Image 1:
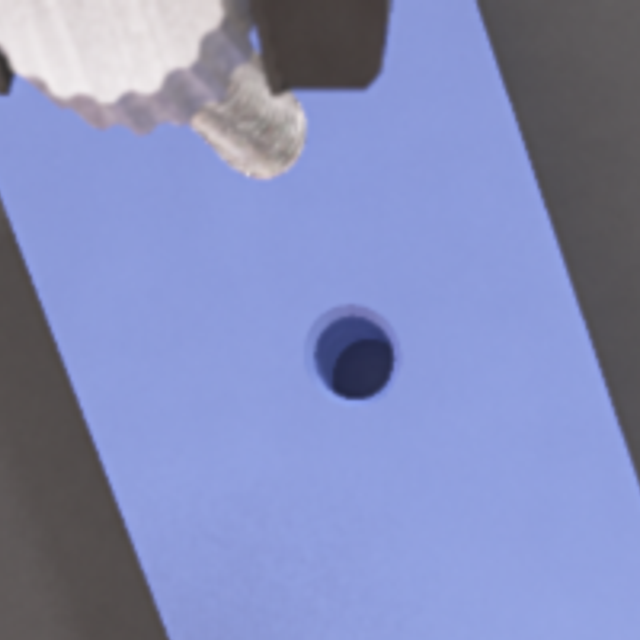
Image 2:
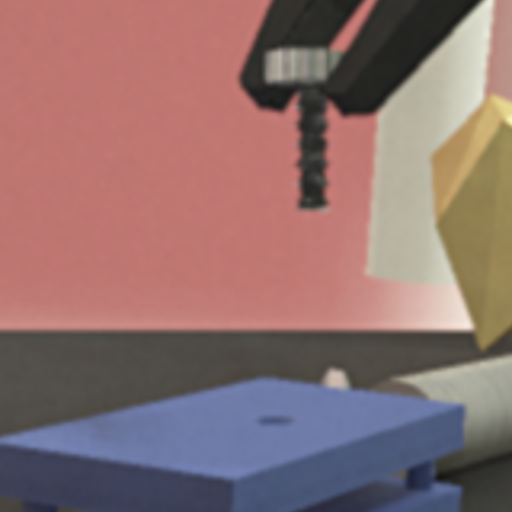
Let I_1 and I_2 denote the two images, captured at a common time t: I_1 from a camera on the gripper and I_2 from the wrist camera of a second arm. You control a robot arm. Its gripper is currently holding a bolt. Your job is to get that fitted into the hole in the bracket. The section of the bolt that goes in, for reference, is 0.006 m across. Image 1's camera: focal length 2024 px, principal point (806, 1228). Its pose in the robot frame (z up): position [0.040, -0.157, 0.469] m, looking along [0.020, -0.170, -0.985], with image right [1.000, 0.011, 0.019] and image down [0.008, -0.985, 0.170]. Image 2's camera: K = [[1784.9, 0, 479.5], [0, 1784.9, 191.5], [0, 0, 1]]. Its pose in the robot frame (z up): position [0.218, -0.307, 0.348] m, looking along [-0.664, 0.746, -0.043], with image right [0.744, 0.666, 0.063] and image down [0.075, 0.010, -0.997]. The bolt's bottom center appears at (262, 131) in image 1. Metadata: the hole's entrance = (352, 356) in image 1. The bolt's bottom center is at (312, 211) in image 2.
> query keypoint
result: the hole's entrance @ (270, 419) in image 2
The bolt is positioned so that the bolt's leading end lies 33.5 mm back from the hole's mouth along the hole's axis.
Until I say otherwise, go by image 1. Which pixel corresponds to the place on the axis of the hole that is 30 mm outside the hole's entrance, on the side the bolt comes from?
(259, 239)

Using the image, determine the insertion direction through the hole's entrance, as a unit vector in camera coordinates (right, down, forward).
[-0.02, -0.17, 0.99]

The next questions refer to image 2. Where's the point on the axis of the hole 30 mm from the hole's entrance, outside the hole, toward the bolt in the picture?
(281, 232)

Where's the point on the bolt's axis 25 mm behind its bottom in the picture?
(312, 56)

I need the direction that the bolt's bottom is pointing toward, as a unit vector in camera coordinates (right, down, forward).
[0.00, 1.00, -0.01]

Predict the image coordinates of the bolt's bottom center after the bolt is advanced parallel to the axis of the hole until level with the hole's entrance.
(300, 418)

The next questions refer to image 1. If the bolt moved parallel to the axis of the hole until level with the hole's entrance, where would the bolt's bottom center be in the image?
(366, 284)

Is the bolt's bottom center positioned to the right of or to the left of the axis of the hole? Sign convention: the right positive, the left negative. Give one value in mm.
+1

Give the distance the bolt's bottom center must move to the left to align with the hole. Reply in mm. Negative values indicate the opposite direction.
+1

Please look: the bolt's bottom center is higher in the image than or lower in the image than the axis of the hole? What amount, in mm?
higher, 5 mm

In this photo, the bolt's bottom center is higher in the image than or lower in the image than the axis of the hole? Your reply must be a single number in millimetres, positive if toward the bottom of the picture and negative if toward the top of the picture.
-5

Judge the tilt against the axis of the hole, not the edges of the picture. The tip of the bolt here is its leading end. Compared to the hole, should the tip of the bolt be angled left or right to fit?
Left.

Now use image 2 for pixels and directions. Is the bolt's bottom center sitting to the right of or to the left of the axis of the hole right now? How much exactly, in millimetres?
right, 5 mm
